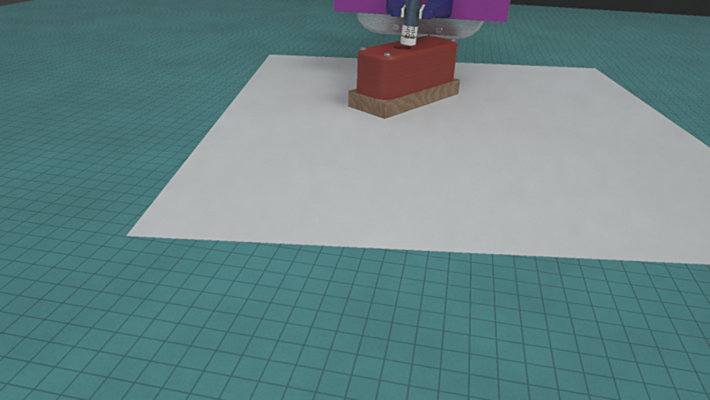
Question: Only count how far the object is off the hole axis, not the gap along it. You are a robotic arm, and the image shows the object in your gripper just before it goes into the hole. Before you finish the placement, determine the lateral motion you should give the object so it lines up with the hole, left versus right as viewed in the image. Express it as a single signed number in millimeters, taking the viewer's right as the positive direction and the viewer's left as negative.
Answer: -3.4 mm
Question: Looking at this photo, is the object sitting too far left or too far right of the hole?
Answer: It's sitting too far right.
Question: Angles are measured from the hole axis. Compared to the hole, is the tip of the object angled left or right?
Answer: Left.
